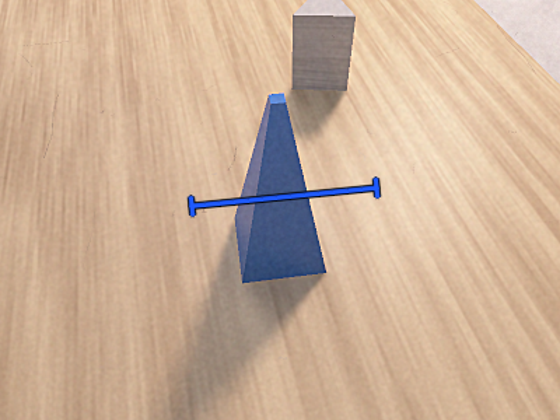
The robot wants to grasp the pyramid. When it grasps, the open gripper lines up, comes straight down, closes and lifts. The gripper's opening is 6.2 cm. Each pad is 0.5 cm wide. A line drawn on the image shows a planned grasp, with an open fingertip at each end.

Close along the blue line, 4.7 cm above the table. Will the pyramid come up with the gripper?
No.
